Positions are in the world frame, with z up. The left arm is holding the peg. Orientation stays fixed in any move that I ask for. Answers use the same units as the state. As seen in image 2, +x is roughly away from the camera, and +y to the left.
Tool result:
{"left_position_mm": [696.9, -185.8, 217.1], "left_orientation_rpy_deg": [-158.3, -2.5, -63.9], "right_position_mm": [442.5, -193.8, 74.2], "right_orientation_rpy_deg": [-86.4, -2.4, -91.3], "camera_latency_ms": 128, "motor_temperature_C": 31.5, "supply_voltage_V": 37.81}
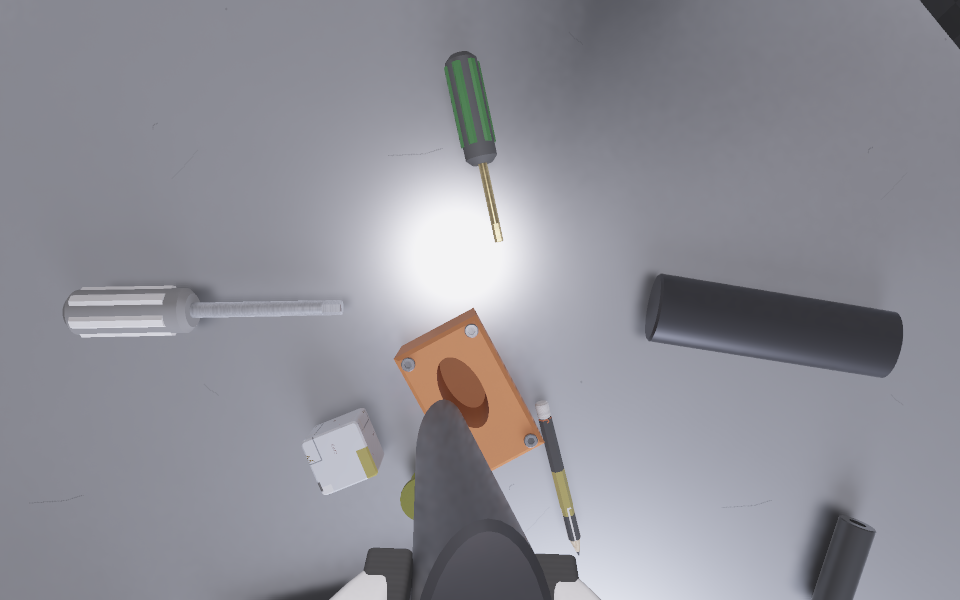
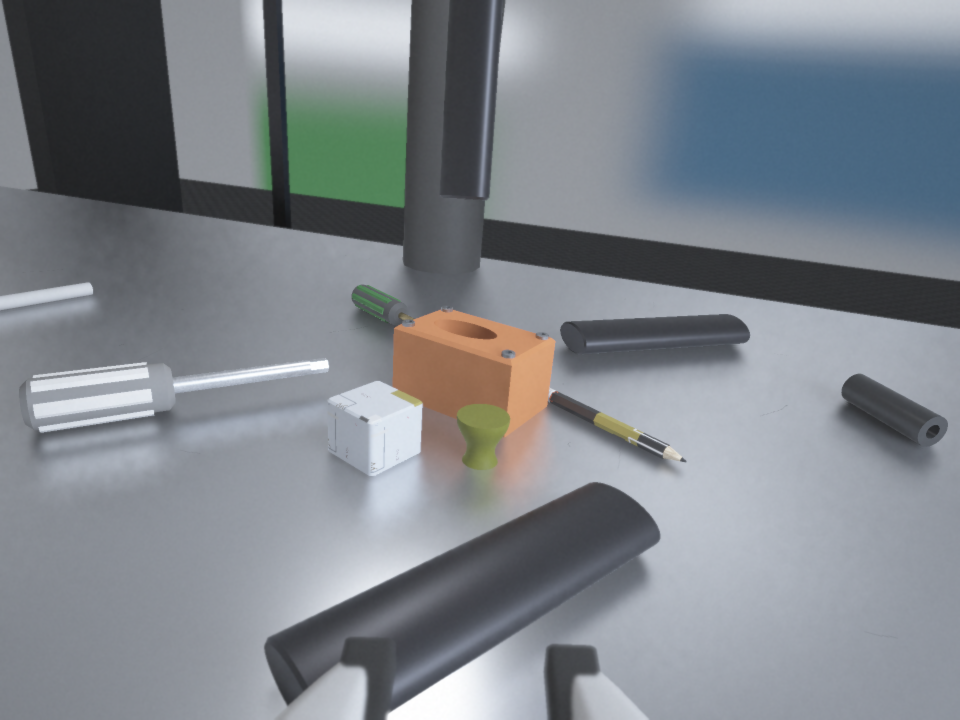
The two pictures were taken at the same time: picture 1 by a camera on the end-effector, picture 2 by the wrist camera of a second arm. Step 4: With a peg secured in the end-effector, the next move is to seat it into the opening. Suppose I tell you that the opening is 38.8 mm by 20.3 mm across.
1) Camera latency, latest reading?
128 ms
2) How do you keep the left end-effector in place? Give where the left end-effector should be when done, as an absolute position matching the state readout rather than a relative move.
[696.9, -185.8, 217.1]
